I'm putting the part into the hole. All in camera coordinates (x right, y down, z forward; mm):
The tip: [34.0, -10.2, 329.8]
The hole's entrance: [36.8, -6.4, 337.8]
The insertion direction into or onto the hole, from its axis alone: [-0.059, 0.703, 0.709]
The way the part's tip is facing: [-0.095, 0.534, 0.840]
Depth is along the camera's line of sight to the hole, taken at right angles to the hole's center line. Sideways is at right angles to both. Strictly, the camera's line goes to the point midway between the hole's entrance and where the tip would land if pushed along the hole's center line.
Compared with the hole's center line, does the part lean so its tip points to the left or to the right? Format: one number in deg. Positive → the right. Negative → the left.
-5
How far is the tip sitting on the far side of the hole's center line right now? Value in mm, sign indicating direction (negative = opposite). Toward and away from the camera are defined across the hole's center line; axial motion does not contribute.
-3.5
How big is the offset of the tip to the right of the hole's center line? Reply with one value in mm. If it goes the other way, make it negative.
-2.7
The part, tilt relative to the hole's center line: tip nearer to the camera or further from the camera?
Further
